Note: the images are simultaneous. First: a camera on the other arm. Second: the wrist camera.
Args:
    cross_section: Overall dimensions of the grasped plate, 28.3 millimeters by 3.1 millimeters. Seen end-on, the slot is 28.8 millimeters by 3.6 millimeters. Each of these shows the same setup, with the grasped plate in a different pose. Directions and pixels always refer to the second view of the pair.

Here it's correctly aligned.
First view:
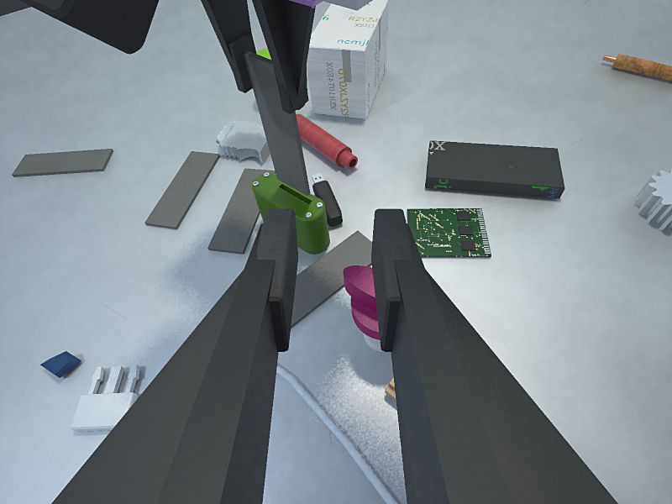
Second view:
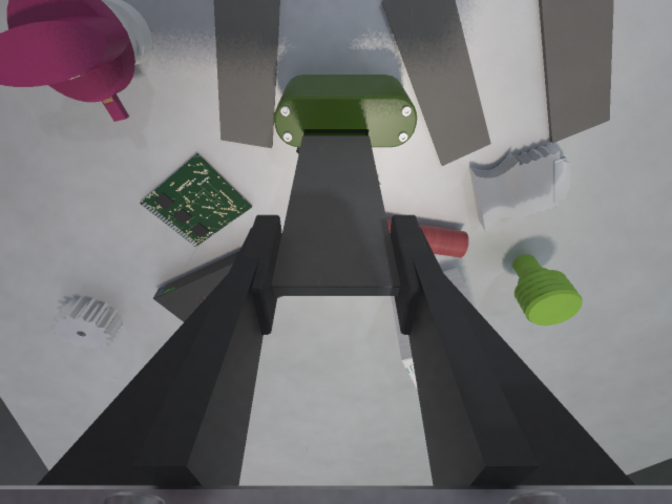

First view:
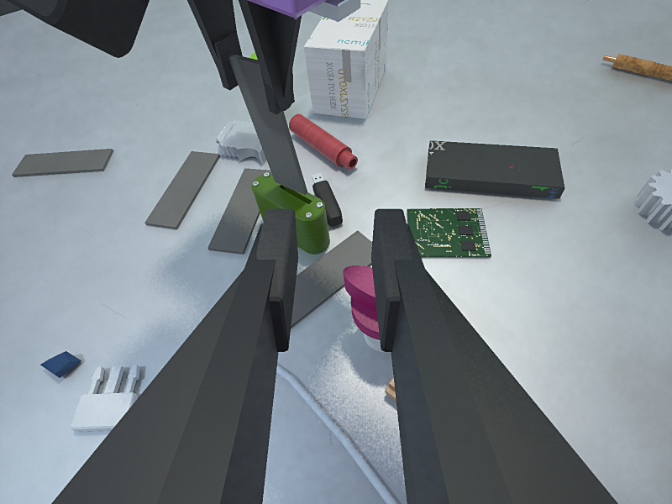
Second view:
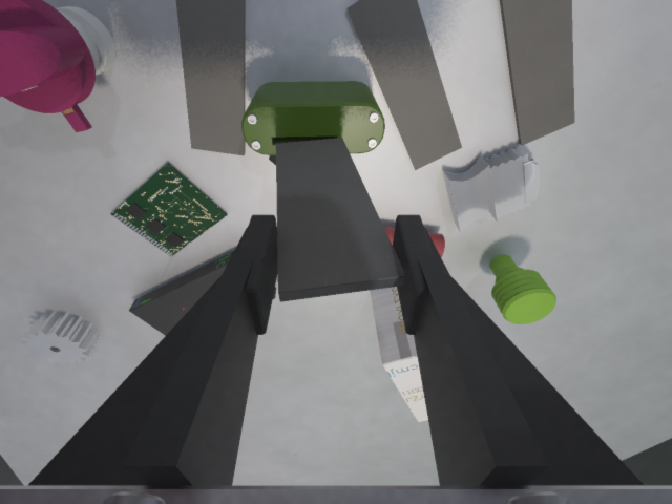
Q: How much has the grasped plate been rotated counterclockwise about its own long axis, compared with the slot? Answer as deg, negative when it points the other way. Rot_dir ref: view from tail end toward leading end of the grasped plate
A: 2.0

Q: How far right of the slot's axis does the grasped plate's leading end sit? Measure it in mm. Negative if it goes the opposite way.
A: 2

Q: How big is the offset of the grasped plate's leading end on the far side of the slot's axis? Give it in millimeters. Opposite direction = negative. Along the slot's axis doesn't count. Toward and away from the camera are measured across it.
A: -1

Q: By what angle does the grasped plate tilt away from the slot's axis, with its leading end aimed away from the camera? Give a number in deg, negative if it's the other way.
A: 1.6

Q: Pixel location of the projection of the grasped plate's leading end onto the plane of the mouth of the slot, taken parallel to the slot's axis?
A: (309, 139)

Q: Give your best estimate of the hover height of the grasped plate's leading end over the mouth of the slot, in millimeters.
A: 5
